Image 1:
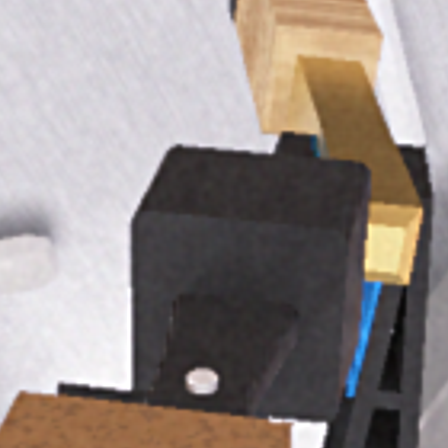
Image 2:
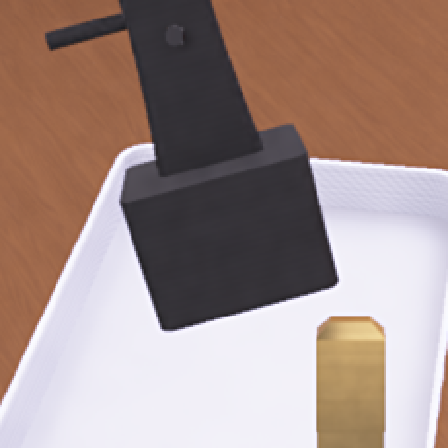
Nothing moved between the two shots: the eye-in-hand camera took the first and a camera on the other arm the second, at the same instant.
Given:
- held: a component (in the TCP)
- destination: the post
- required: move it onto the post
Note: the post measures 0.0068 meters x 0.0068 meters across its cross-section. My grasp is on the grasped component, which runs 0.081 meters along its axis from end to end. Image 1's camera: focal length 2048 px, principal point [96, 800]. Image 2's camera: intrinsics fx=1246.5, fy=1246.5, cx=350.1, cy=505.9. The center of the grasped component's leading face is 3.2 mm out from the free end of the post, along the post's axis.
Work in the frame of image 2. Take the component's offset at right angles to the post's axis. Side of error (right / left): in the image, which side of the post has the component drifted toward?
Left
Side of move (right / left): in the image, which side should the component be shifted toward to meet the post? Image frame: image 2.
Right
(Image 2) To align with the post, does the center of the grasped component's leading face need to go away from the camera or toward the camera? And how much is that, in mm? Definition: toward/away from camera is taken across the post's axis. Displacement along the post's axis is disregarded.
0 mm
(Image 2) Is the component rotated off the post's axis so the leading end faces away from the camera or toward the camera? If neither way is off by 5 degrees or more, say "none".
away
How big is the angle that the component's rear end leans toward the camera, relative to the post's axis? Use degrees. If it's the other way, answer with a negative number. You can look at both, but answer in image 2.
9
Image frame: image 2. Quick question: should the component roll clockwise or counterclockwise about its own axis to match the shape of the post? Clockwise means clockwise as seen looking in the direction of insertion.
clockwise
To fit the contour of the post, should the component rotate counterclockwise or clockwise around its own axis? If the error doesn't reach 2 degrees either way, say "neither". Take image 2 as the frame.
clockwise
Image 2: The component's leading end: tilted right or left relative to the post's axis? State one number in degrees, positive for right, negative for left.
14
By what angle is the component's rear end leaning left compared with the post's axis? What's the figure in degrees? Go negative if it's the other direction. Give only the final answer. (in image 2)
14
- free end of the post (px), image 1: [378, 248]
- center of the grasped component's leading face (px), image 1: [264, 248]
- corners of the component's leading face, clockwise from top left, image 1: [165, 141], [373, 160], [358, 350], [163, 329]
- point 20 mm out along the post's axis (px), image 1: [409, 336]
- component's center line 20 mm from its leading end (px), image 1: [215, 368]
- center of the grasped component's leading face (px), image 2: [246, 285]
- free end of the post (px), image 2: [350, 318]
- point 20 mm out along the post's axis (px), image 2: [350, 104]
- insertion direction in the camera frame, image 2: [0.00, 0.95, 0.31]
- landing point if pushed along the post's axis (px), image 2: [247, 318]
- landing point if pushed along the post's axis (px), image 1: [261, 235]
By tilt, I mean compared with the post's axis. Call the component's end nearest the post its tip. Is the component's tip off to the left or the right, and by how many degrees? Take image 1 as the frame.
The right, 16°
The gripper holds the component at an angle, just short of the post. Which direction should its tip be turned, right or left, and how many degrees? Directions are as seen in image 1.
Left, 16 degrees
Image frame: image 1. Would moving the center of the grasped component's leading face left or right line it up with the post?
right
